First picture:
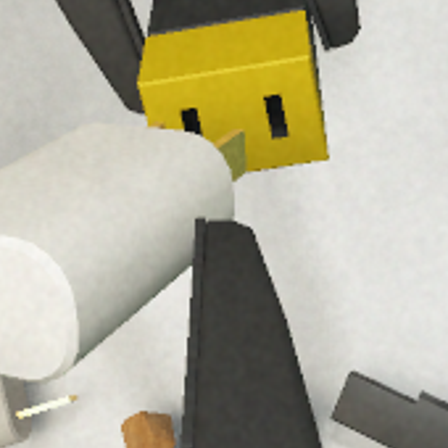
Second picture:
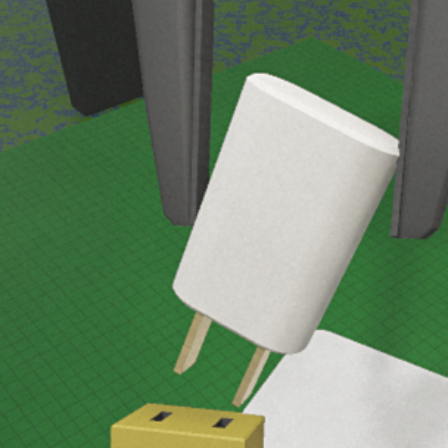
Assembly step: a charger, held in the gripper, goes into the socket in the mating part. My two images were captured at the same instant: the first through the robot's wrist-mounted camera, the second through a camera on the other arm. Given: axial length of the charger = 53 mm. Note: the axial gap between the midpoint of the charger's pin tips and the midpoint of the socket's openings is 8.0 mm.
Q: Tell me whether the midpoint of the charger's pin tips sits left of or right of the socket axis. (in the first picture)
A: left
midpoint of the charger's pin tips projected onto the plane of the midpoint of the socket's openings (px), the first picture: (203, 118)
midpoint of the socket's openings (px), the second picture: (192, 419)
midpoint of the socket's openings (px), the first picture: (234, 123)
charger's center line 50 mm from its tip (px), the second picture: (320, 131)
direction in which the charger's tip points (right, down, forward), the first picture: [0.45, -0.21, 0.87]
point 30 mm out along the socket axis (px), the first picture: (232, 239)
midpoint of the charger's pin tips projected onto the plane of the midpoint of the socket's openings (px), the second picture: (210, 424)
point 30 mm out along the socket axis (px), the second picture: (196, 266)

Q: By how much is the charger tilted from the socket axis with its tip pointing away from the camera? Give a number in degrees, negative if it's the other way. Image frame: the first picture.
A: +9

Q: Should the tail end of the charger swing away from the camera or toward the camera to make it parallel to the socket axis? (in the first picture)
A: away

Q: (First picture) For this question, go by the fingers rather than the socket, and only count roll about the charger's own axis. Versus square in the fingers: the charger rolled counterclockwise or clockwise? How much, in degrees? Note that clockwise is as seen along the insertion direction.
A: counterclockwise, 6°
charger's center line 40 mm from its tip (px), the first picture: (41, 254)
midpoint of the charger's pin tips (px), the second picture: (212, 383)

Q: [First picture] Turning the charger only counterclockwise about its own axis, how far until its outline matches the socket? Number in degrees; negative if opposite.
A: +4

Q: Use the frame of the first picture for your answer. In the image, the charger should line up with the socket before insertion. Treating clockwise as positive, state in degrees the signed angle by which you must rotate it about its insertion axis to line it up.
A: -4°
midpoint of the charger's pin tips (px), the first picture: (201, 145)

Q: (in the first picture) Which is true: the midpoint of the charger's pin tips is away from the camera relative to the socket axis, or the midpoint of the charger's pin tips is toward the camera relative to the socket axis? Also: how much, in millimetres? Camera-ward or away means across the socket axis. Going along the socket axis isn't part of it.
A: toward, 1 mm

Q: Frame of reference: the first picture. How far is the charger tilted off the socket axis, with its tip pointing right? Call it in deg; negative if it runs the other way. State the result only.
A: +26

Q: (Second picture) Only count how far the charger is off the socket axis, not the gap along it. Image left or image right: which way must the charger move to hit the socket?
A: Image left

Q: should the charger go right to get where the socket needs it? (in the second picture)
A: no
